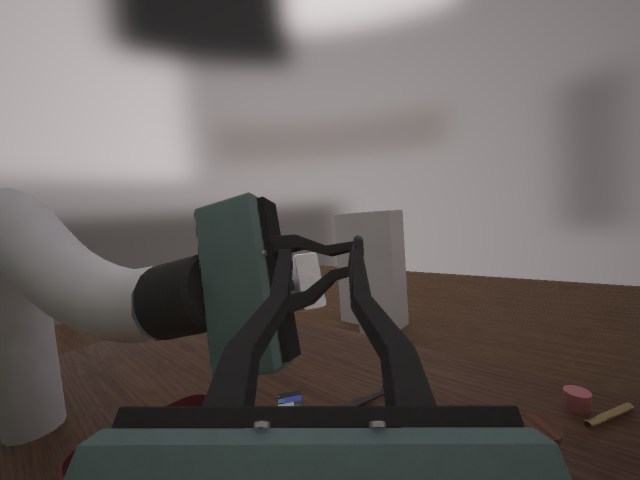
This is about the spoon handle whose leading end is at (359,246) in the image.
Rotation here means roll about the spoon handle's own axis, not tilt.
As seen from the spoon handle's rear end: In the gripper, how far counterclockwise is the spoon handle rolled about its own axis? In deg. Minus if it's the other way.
+8
